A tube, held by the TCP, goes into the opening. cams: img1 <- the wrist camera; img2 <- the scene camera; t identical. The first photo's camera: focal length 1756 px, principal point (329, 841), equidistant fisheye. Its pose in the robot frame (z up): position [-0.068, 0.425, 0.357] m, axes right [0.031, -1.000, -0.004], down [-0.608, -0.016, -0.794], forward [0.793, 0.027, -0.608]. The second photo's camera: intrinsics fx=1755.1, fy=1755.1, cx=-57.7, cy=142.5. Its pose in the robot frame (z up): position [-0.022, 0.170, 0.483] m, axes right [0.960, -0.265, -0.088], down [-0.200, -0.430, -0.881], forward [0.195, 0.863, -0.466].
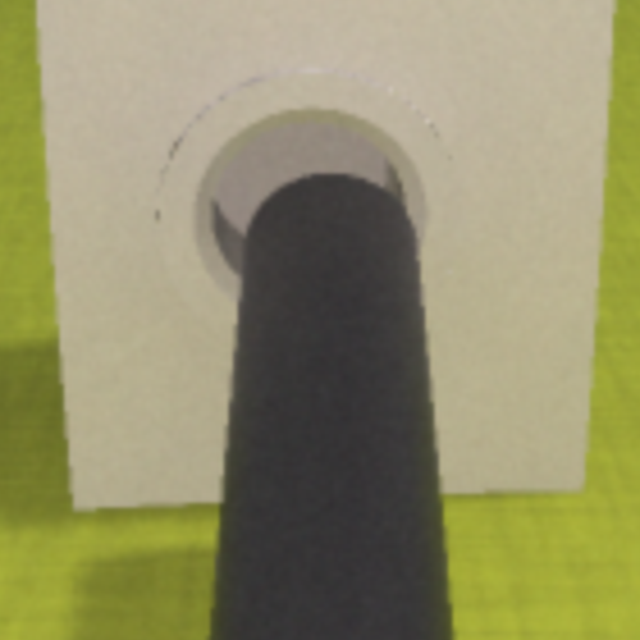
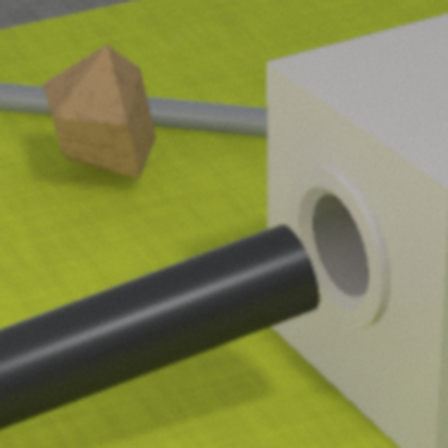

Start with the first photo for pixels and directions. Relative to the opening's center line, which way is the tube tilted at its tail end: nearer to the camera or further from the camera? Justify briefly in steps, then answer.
Tip at (330, 251)
50 mm back along its center line: (331, 532)
If it were straight, that would be at (384, 456)
The difference has a component of 65.3 px further from the camera
At about 11.58 px/mm, that's 65.3 / 11.58 = 5.6 mm
Its tail end leans asin(5.6 / 50) = 6° that way, so its tip points nearer to the camera
=> Further
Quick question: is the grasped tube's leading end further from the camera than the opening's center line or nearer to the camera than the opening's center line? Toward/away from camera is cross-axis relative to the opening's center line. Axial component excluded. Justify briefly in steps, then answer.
The first photo: tip at (330, 251), opening at (310, 219)
The second photo: tip at (297, 267), opening at (332, 248)
Let g be the gap along the axis, d the offset away from the first photo's camera, and s the offset to the right in the first photo
s ≈ 1.2 mm
In the first photo it looks 3.6 mm out along the axis: 0.3 g + 0.95 d - 0.01 s = 3.6
In the second photo it looks 7.3 mm out along the axis: 0.88 g + 0.19 d - 0.43 s = 7.3
Solving: g = 8.7 mm, d = 1.1 mm
=> Further
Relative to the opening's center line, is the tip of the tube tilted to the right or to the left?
Right
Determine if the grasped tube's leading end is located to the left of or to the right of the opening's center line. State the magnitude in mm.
Right, 1.2 mm
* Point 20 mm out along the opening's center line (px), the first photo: (325, 280)
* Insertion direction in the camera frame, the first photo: [-0.08, -0.61, 0.79]
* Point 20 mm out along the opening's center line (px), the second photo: (241, 276)
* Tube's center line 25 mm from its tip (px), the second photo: (178, 312)
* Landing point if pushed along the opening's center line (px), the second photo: (336, 255)
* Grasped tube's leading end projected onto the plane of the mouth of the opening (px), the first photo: (324, 226)
